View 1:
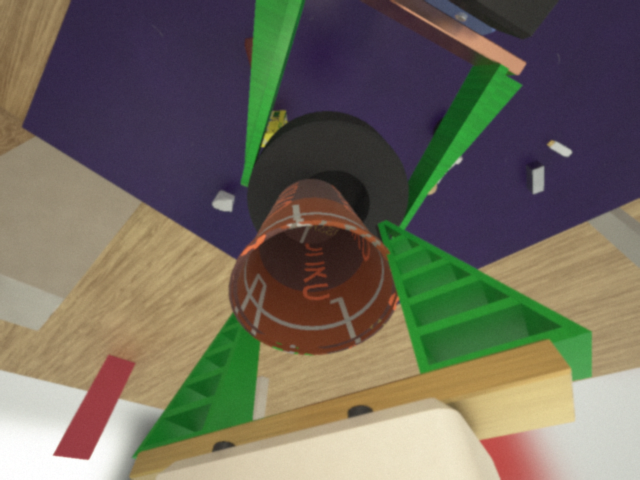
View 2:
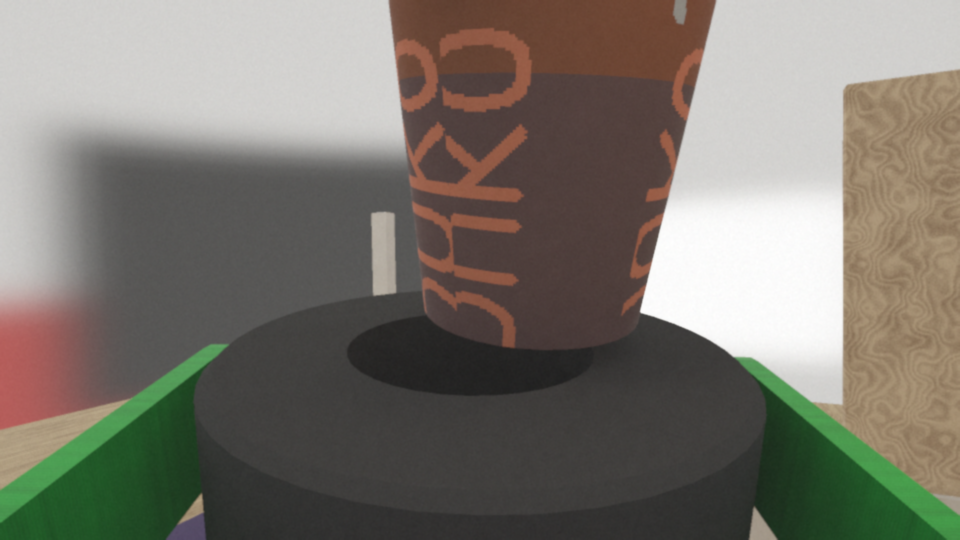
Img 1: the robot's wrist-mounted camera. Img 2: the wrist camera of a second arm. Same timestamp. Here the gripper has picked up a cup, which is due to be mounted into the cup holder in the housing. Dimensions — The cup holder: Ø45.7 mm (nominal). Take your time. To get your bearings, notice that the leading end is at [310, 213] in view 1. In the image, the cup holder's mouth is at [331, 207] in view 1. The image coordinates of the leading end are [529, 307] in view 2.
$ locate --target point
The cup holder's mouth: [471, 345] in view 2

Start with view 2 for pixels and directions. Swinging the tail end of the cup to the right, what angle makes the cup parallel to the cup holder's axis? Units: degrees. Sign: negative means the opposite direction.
-1
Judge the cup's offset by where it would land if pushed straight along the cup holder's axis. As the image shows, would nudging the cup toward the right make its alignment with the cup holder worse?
Yes
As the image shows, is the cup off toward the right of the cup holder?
Yes
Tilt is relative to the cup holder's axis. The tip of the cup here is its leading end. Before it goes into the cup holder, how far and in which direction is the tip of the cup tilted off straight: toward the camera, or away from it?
4° away from the camera
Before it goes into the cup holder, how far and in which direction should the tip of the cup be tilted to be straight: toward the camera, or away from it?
4° toward the camera
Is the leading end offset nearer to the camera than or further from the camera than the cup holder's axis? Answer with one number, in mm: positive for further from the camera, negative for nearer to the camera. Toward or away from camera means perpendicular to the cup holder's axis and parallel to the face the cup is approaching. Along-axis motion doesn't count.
+6.1
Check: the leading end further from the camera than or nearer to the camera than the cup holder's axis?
Further
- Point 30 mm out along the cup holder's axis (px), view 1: [335, 234]
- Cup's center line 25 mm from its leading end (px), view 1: [312, 233]
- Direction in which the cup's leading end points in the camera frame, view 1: [-0.05, -0.49, 0.87]
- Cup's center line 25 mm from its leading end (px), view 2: [537, 179]
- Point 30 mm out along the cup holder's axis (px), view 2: [474, 184]
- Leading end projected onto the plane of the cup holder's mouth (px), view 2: [528, 337]
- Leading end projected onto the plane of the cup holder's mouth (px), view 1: [310, 208]
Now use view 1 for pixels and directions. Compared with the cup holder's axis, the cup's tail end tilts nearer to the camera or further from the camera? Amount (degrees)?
4° nearer
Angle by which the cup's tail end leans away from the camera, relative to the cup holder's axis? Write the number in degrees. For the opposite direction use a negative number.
-4
